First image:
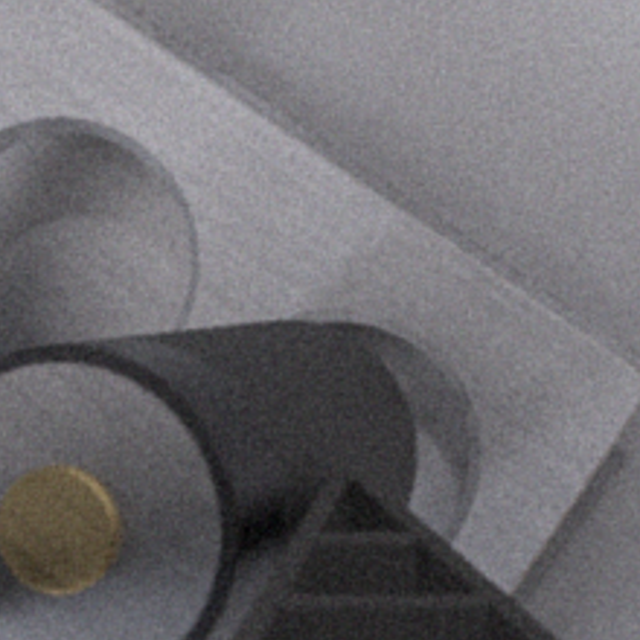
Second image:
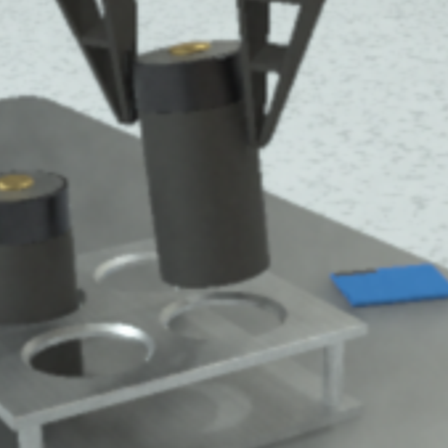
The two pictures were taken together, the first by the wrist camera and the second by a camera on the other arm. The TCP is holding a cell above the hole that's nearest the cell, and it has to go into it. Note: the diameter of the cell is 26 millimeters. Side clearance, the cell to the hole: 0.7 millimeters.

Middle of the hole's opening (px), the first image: (337, 453)
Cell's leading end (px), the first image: (290, 451)
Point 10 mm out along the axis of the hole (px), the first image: (316, 464)
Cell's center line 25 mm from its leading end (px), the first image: (195, 483)
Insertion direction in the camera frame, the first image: [0.08, -0.02, 1.00]
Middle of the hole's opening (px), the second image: (223, 314)
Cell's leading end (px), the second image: (215, 270)
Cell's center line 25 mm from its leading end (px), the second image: (202, 164)
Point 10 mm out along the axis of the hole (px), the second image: (222, 274)
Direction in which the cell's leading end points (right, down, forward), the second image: [0.14, 0.89, 0.44]
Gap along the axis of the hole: 10.3 mm
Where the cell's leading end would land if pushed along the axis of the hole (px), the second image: (216, 311)
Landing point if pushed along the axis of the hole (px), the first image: (313, 440)
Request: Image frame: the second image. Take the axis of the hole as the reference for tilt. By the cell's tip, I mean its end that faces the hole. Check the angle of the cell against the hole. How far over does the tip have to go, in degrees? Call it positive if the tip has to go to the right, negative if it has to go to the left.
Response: -5°
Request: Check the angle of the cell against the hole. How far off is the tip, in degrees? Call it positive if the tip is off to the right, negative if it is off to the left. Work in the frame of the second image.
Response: +5°
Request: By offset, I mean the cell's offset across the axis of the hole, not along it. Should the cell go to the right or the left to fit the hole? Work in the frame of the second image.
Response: It should go to the right.
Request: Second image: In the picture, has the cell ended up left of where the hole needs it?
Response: Yes
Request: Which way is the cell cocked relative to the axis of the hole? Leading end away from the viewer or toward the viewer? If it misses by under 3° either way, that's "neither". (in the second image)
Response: neither
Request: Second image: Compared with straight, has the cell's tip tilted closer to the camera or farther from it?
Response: Closer to the camera.
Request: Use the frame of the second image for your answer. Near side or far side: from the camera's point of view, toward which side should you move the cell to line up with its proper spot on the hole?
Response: Near side
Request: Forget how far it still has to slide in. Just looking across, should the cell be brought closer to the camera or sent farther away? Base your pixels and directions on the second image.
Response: closer
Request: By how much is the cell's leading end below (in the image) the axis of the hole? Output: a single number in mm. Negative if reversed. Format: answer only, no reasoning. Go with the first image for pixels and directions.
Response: -1.3
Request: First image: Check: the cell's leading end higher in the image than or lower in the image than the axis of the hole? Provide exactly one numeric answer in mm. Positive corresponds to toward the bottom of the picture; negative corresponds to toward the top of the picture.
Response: -1.3
